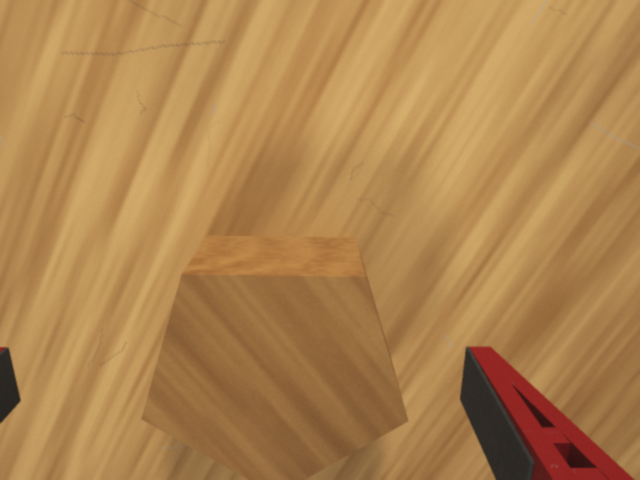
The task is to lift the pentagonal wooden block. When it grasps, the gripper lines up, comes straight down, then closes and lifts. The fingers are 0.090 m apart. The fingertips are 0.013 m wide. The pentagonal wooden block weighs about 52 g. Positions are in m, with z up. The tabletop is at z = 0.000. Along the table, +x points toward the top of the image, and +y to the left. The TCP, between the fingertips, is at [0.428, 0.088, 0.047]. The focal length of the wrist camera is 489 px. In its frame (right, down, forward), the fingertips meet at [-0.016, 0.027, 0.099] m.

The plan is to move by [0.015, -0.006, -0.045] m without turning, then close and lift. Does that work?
Yes

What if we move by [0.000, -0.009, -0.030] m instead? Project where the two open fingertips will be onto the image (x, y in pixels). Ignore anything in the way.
[118, 304] and [463, 304]

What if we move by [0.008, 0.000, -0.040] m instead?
[94, 264] and [423, 264]
